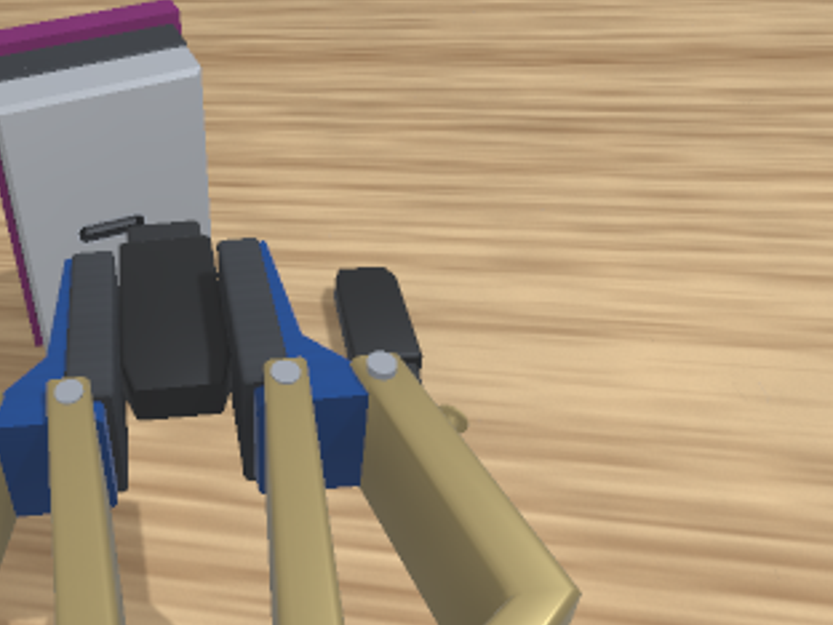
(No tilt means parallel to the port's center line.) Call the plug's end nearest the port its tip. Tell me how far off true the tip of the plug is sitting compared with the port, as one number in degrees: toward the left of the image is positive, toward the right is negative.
-12°
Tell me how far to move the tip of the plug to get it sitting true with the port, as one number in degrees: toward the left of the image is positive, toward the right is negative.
12°
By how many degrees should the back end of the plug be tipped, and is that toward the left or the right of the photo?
12°, toward the right.
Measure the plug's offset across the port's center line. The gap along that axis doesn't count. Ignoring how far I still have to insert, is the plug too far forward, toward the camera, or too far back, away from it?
It's too far forward.
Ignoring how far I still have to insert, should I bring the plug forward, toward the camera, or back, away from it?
I should bring it back.
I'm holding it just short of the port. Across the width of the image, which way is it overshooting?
To the right.
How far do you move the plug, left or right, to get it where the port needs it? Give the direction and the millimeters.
11.4 mm left
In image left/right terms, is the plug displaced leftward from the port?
No
